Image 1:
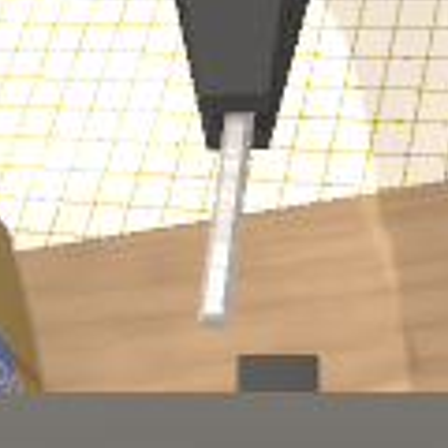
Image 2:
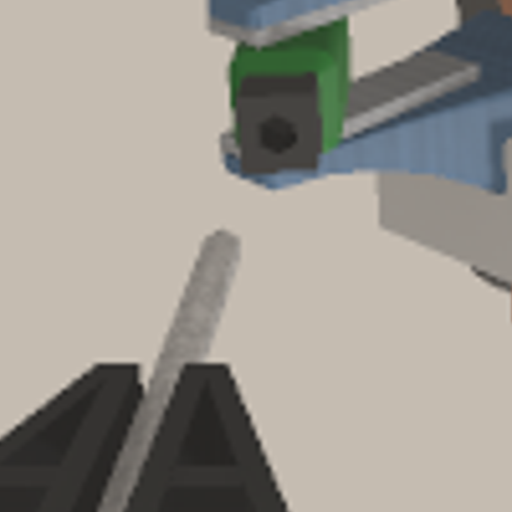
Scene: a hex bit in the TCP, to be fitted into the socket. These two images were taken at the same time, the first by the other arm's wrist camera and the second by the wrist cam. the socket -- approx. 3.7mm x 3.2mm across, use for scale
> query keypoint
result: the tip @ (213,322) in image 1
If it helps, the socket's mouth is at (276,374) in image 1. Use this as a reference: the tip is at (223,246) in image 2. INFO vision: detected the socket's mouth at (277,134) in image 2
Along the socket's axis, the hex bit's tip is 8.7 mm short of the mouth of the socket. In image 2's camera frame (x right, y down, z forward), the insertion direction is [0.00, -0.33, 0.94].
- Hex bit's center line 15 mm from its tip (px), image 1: (228,206)
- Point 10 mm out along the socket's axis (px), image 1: (274,287)
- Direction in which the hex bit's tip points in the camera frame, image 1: [-0.09, 0.85, -0.52]
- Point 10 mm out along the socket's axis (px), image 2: (264,185)
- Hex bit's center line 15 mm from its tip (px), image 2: (194,325)
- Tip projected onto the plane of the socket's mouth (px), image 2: (236,199)
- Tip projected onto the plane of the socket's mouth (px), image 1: (212,397)

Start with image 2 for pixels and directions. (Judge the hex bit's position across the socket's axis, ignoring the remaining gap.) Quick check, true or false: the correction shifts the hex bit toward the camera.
True

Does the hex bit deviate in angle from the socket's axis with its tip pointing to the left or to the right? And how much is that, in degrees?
1 deg right

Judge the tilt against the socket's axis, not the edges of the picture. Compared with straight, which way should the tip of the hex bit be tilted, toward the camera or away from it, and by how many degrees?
Toward the camera, 5°

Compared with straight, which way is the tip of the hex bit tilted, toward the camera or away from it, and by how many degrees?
Away from the camera, 5°

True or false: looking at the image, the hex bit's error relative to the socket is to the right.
False

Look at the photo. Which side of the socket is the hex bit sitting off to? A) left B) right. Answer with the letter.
A

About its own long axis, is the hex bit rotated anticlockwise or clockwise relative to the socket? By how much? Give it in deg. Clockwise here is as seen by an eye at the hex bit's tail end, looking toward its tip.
Unclear from this view: somewhere between 19 deg clockwise and 13 deg anticlockwise. I'd look again from closer, or from another side.
